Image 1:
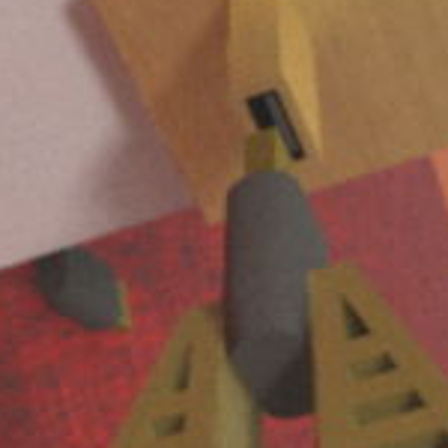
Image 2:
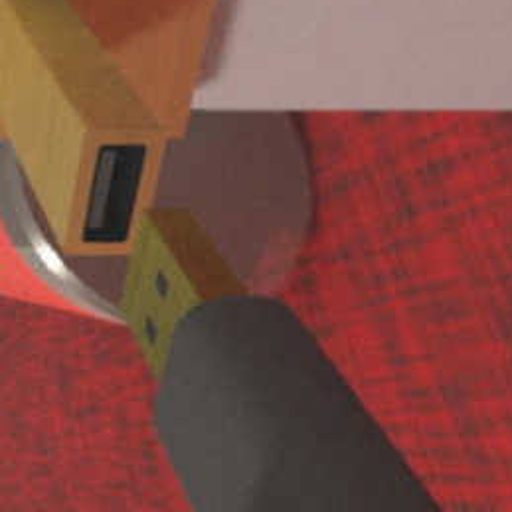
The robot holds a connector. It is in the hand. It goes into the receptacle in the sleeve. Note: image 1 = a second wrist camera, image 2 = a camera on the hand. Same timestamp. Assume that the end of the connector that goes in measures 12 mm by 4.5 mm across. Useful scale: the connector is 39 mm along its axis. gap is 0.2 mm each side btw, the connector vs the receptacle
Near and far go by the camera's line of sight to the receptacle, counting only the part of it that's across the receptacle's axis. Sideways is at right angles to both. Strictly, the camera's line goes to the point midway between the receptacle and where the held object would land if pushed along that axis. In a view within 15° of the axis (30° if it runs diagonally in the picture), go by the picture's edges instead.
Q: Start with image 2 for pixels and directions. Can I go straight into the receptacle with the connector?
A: Yes. It's lined up and straight, so slide it straight in.
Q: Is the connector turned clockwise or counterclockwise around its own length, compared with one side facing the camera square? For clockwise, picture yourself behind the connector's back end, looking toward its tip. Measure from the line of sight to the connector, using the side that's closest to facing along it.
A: clockwise
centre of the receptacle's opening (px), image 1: (275, 128)
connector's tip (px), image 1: (276, 166)
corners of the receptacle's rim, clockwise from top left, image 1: (242, 98), (276, 87), (308, 158), (275, 168)
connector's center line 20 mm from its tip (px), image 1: (278, 263)
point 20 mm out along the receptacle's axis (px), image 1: (278, 217)
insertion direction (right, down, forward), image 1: [-0.03, -0.52, 0.85]
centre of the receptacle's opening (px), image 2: (113, 194)
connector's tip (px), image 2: (153, 259)
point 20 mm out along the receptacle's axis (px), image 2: (211, 360)
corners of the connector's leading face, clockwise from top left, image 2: (140, 207), (190, 207), (165, 308), (118, 308)
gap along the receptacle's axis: 8.9 mm
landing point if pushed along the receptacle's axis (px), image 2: (115, 194)
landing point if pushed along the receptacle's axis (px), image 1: (274, 129)
